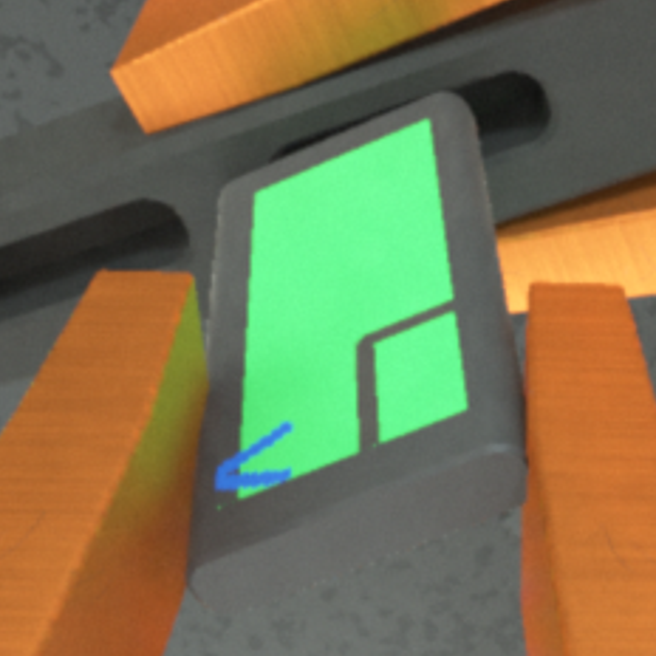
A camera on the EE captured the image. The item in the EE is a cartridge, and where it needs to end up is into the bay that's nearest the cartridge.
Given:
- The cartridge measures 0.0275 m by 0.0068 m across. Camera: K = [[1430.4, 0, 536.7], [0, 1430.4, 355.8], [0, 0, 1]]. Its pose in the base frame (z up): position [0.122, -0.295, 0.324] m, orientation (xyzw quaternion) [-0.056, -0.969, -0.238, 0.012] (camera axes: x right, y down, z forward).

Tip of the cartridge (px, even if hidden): (346, 161)
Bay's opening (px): (412, 147)
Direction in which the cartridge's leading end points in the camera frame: [-0.12, -0.61, 0.78]
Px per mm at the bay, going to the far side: 8.7

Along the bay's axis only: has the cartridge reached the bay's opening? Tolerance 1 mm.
Yes
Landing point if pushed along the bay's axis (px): (346, 159)

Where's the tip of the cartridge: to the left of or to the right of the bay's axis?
Left

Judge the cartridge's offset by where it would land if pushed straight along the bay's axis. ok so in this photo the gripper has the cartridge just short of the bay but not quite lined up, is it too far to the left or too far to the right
too far to the left

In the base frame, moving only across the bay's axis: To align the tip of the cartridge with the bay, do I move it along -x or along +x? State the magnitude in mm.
-x, 7 mm

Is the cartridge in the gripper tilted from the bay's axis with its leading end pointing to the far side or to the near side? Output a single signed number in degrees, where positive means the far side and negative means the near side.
-1

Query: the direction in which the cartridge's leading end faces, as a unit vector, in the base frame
[0.06, -0.19, -0.98]

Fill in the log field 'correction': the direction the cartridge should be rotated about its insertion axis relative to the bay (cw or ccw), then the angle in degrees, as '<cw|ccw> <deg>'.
cw 4

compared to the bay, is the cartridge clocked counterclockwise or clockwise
counterclockwise

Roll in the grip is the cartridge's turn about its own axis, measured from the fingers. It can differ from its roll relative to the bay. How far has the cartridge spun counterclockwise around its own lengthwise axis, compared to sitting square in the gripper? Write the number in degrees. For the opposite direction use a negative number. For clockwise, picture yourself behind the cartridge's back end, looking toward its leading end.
24

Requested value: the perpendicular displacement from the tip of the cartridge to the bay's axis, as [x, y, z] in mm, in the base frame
[-6.8, -0.4, -0.1]

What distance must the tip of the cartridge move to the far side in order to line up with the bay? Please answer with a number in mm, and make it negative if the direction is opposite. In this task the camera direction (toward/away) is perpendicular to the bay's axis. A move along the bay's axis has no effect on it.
-1

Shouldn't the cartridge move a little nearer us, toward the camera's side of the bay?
Yes
